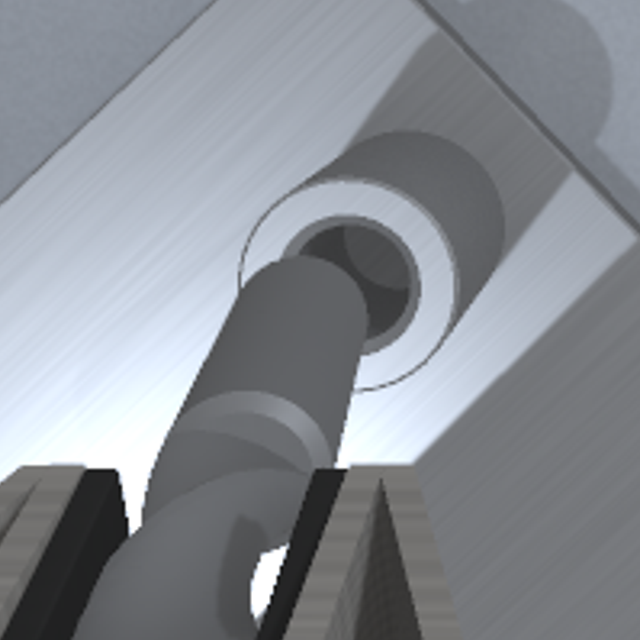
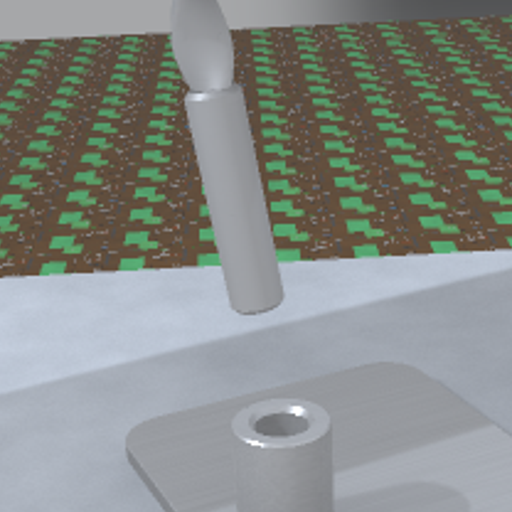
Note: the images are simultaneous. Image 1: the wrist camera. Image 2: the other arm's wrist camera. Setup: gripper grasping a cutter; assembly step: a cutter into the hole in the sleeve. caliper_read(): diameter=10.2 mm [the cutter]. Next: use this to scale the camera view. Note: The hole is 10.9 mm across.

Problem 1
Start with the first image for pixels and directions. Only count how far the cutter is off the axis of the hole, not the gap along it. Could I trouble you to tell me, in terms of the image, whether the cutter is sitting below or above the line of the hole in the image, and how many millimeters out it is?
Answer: Above, 3.3 mm
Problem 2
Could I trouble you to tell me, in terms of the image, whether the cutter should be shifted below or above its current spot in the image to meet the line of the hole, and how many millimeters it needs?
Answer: Below, 3.3 mm
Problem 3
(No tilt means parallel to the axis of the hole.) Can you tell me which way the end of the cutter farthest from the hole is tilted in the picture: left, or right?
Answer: Right
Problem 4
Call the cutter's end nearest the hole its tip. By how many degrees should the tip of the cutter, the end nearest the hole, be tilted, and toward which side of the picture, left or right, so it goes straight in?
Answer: 9° to the right
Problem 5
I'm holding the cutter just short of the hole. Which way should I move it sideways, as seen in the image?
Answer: Left.
